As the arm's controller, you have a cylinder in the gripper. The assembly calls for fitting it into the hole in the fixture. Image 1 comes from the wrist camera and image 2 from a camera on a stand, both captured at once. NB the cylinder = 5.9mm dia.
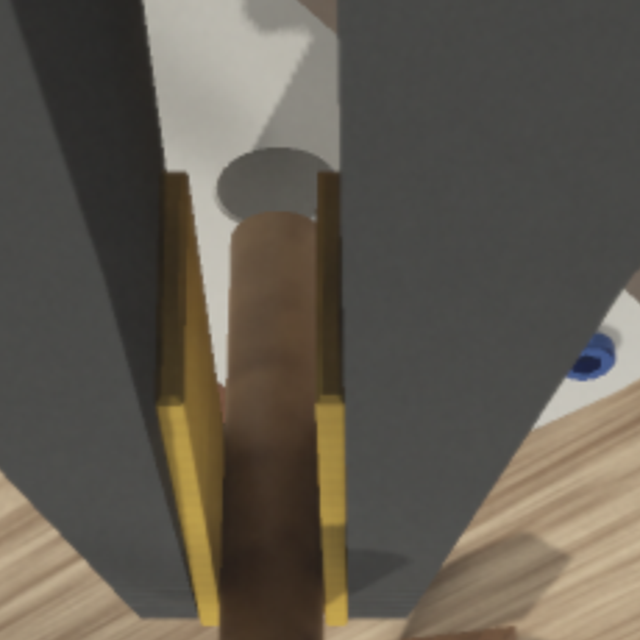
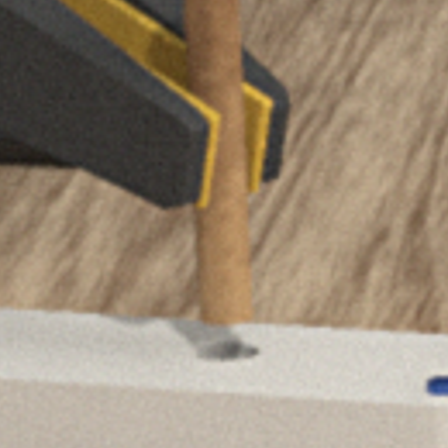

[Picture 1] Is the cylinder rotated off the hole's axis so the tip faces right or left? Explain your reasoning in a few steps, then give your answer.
Tip at [278, 242]
20 mm back along its center line: [273, 519]
If it were straight, that would be at [292, 519]
The difference has a component of 18.6 px left
At about 17.63 px/mm, that's 18.6 / 17.63 = 1.1 mm
Its tail end leans asin(1.1 / 20) = 3° that way, so its tip points right
=> right
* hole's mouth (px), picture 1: [276, 190]
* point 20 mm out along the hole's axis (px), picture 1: [289, 460]
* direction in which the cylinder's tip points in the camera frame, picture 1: [0.01, -0.86, 0.51]
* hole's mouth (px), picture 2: [224, 350]
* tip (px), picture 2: [225, 317]
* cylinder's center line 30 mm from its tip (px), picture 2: [213, 51]
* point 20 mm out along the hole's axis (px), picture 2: [223, 173]
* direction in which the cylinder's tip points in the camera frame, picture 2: [0.08, 0.94, 0.33]
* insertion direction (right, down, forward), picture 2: [0.04, 0.95, 0.31]
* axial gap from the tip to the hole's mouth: 3.9 mm
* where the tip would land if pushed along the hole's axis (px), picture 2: [225, 351]
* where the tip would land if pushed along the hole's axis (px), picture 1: [276, 192]
